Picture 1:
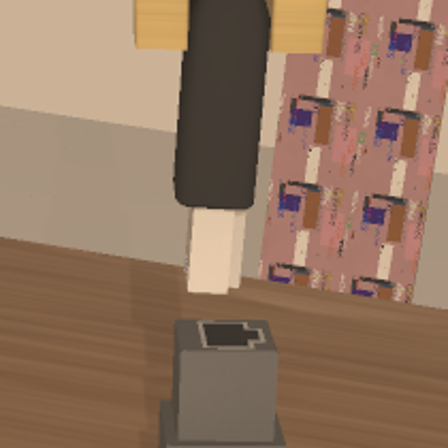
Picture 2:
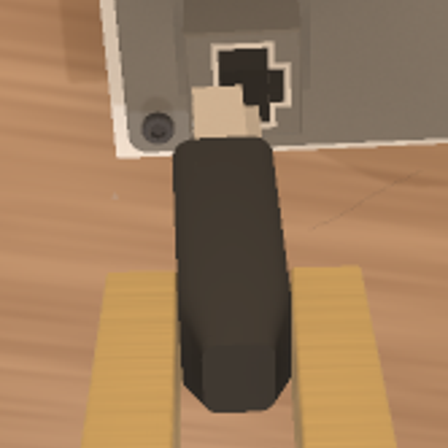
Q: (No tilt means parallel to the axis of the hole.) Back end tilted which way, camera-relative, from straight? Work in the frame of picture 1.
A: Toward the camera.
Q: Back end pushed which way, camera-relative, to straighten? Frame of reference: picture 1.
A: Away from the camera.
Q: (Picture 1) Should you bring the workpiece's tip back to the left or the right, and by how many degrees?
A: The right, 2°
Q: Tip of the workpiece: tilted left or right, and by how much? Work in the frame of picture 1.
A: Left by 2°
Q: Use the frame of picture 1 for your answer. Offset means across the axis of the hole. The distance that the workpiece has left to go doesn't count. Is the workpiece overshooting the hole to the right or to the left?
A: left
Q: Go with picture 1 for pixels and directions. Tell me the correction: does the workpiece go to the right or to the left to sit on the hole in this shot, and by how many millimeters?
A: To the right, 3.8 millimeters
